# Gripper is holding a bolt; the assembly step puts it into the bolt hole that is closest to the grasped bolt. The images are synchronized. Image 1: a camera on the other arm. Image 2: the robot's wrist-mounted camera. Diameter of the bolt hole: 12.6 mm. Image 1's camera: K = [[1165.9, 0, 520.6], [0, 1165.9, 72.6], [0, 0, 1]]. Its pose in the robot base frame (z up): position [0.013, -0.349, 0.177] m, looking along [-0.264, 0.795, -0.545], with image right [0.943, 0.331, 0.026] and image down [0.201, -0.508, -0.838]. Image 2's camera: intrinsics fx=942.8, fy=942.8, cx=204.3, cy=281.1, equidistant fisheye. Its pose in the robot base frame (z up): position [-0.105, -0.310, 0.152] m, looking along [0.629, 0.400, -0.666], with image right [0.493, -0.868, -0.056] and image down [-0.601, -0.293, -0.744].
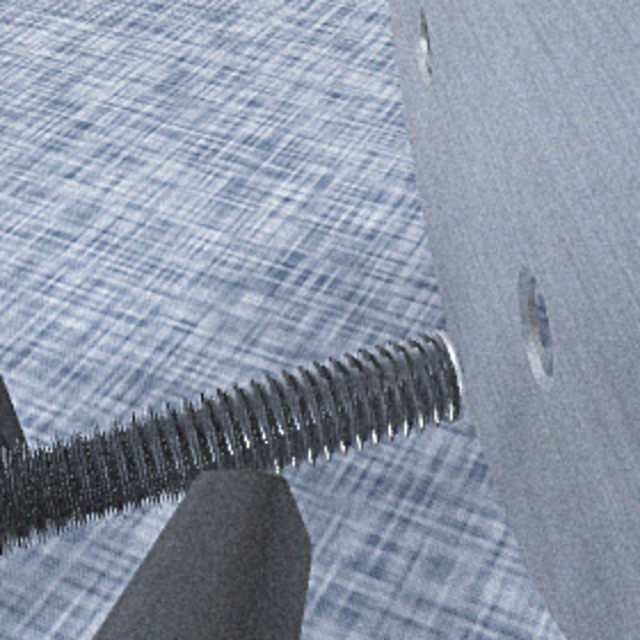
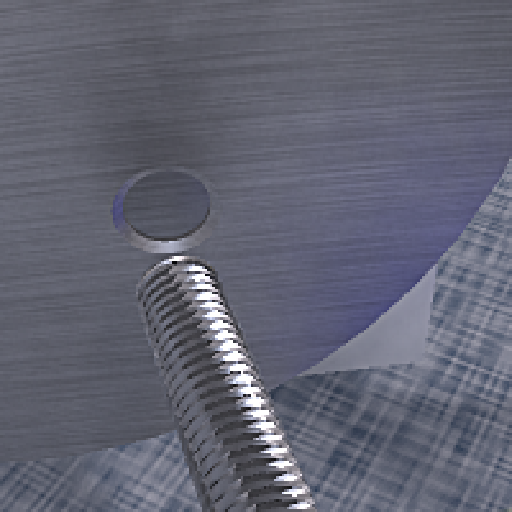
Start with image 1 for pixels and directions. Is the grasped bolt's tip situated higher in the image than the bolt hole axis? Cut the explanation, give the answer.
no
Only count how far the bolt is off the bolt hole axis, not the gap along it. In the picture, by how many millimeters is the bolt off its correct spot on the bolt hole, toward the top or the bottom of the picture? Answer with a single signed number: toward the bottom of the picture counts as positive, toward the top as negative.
+3.6 mm
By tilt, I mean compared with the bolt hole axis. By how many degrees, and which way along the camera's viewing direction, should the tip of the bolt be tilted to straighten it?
8.2° toward the camera
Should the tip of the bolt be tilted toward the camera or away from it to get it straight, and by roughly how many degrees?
Toward the camera, 8.2°
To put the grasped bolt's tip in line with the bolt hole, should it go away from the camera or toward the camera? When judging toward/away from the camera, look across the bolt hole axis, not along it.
toward
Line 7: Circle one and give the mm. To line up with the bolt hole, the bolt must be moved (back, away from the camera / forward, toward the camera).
Forward, toward the camera, 3.6 mm
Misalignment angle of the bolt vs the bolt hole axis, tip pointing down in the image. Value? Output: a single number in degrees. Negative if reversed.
-4.6
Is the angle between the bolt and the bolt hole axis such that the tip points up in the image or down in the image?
up
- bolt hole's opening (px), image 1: [534, 327]
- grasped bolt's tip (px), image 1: [451, 373]
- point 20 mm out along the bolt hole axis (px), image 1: [376, 357]
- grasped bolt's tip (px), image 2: [177, 288]
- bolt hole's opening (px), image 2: [167, 211]
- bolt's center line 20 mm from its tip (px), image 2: [213, 387]
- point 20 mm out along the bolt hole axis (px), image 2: [177, 306]
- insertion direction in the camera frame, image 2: [-0.09, -0.66, 0.75]
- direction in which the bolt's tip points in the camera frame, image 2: [-0.24, -0.60, 0.76]
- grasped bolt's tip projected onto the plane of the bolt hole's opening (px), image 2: [171, 238]
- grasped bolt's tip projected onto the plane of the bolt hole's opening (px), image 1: [534, 357]
